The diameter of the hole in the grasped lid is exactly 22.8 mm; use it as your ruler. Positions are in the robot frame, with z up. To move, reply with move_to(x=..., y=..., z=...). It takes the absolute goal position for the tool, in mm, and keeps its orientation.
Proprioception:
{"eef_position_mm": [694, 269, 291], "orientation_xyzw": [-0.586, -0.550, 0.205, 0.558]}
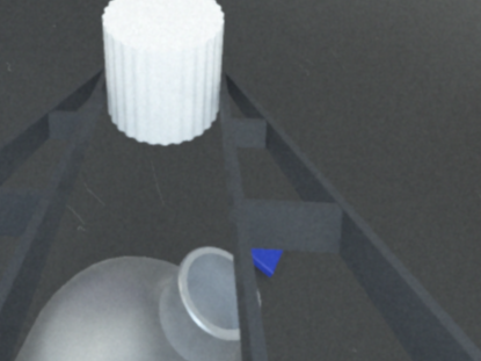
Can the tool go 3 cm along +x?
move_to(x=724, y=269, z=291)

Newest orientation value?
[-0.586, -0.550, 0.205, 0.558]

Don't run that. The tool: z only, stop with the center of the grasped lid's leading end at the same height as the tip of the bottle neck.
move_to(x=694, y=269, z=267)
